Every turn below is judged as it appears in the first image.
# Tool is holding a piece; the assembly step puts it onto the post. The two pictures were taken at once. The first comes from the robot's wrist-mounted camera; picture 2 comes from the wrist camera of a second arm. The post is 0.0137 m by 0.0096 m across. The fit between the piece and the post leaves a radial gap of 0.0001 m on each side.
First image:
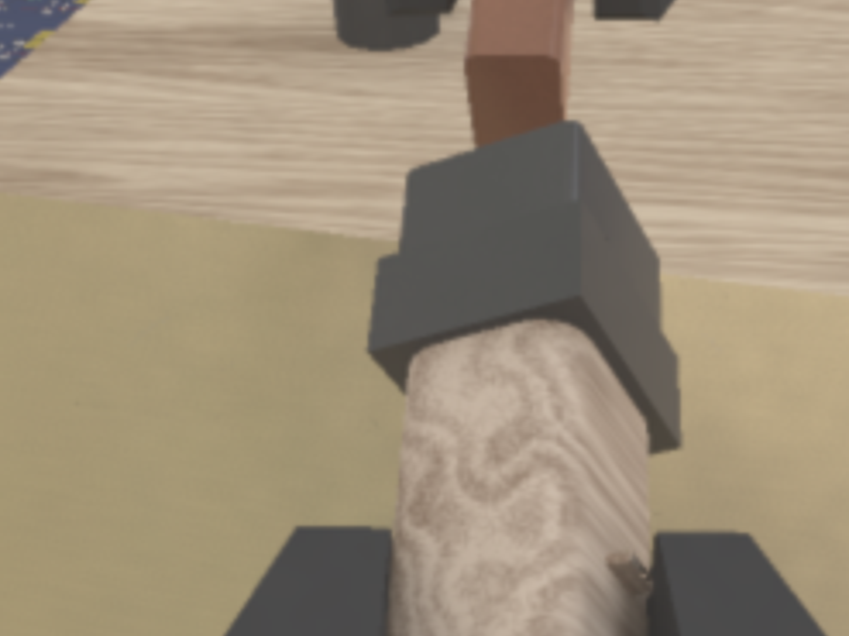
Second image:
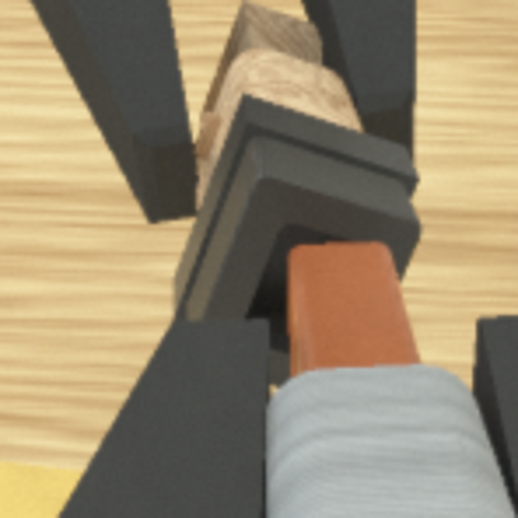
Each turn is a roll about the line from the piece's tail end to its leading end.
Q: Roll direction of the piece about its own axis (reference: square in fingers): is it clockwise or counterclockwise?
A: counterclockwise
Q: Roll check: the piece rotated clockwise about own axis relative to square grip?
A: no
